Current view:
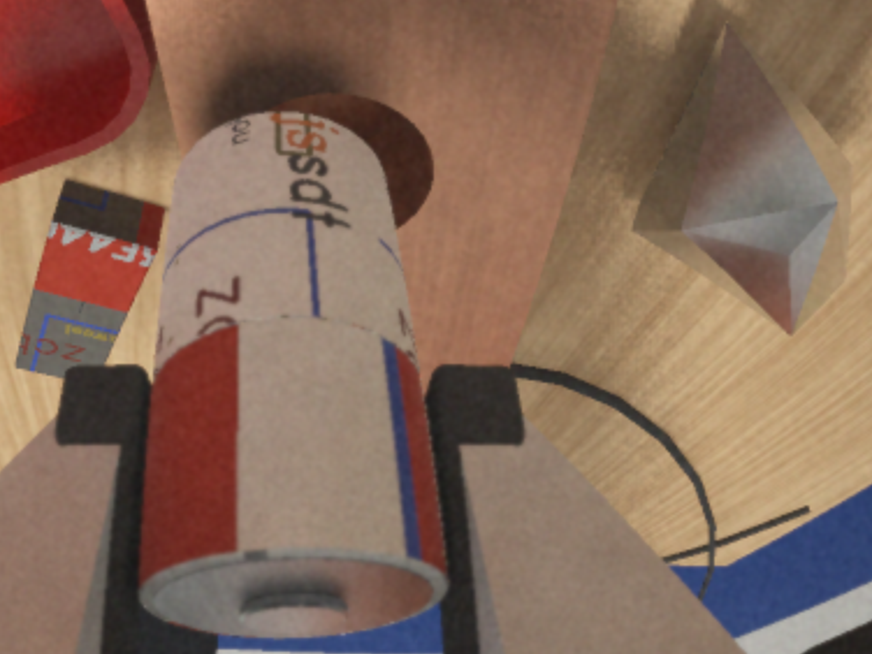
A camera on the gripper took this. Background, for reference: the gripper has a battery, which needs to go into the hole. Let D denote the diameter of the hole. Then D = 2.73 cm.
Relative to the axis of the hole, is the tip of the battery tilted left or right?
Left
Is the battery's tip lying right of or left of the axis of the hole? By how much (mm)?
Left, 6.5 mm
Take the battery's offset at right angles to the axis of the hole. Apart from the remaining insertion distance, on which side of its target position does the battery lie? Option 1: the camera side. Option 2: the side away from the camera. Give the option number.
1
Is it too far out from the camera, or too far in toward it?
Too far in toward the camera, 3.3 mm.
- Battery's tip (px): [279, 196]
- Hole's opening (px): [331, 177]
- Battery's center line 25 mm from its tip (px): [285, 361]
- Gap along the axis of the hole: 7.5 mm
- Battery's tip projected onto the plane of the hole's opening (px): [280, 159]
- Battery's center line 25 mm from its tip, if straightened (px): [276, 363]
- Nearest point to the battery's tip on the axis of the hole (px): [333, 215]
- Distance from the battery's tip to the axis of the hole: 7.3 mm
